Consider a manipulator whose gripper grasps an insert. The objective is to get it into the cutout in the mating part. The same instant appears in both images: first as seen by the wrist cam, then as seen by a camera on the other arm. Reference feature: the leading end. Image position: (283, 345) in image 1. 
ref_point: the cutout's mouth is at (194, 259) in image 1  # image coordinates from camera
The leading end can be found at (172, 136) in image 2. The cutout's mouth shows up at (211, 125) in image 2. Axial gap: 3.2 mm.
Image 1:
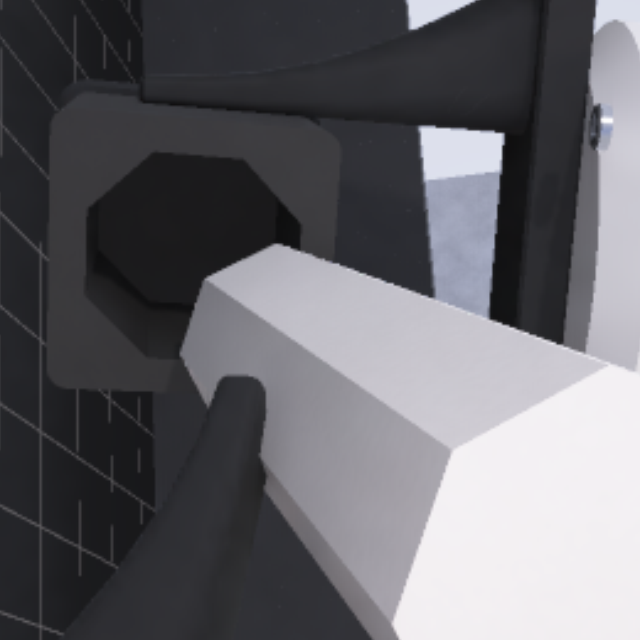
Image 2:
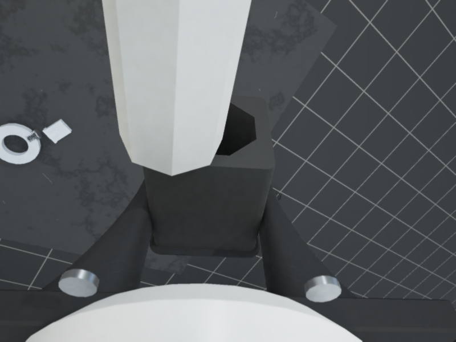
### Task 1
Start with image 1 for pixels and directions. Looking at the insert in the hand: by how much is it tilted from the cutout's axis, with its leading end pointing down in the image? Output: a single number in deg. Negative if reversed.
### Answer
5
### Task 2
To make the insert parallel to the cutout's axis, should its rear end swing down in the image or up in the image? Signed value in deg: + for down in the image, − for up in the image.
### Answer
5
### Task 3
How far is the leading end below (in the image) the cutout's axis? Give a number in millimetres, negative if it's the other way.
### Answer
9.0
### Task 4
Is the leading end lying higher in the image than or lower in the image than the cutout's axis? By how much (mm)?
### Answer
9.0 mm lower
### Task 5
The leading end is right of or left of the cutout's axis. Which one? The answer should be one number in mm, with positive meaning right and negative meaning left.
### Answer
8.4
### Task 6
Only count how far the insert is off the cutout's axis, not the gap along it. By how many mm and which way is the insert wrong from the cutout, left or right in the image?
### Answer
8.4 mm right
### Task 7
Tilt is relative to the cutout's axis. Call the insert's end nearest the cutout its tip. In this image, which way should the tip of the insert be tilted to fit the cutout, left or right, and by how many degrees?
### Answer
Right, 6 degrees
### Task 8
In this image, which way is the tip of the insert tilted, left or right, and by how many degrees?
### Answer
Left, 6 degrees
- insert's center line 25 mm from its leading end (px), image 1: (334, 383)
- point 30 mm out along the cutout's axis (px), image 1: (203, 317)
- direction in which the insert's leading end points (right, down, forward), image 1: [-0.35, -0.18, 0.92]
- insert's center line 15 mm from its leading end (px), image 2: (175, 75)
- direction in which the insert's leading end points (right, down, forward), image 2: [-0.16, 0.64, 0.75]
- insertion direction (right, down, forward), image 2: [-0.07, 0.71, 0.70]
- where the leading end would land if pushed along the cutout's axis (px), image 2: (173, 148)
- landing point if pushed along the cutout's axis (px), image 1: (281, 339)
